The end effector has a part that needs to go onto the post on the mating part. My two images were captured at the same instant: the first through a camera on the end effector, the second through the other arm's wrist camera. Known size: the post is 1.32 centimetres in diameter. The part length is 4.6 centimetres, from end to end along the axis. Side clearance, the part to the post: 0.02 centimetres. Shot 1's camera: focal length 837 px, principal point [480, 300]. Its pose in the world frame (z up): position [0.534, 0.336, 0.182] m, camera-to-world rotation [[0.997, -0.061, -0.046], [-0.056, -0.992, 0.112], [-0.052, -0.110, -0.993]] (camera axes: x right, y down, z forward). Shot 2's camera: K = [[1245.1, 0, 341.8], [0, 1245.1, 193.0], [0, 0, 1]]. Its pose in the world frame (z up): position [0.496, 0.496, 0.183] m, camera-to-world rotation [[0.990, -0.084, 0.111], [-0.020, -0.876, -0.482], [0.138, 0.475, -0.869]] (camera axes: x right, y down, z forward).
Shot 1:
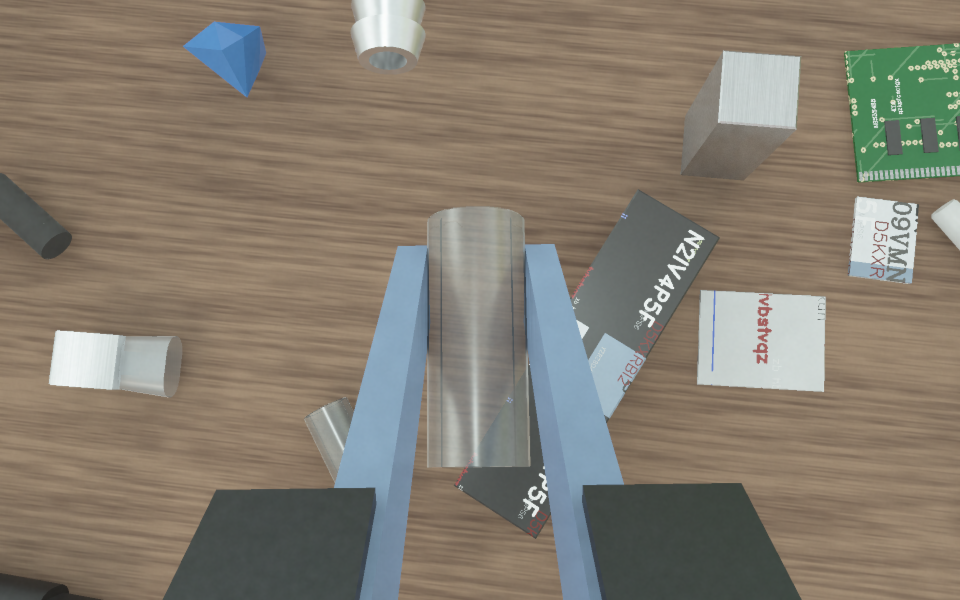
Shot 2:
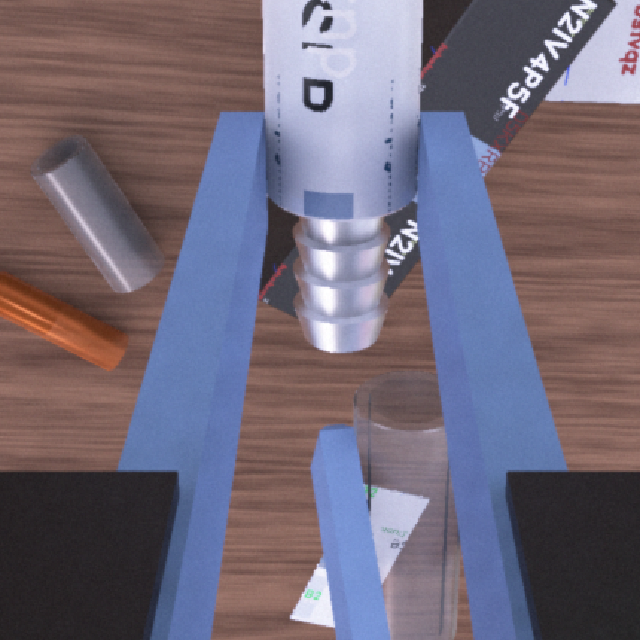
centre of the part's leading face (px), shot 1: [475, 220]
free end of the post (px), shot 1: [387, 60]
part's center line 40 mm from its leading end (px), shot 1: [478, 432]
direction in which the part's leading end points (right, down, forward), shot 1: [-0.01, -0.98, 0.20]
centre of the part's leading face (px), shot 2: [410, 399]
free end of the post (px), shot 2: [341, 333]
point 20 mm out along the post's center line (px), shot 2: [340, 454]
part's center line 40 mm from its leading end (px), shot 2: [404, 595]
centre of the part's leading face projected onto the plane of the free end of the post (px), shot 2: [414, 267]
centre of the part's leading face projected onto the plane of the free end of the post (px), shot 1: [474, 104]
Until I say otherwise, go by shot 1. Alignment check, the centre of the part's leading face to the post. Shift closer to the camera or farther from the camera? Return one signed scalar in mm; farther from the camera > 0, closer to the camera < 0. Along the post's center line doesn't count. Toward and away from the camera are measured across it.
-17.2
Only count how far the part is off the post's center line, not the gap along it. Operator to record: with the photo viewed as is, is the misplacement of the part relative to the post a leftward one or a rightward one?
Rightward
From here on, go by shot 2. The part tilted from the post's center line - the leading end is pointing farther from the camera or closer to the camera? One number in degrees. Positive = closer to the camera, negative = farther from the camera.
0
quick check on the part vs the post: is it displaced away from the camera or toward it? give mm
away from the camera, 21.0 mm
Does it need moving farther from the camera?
No.
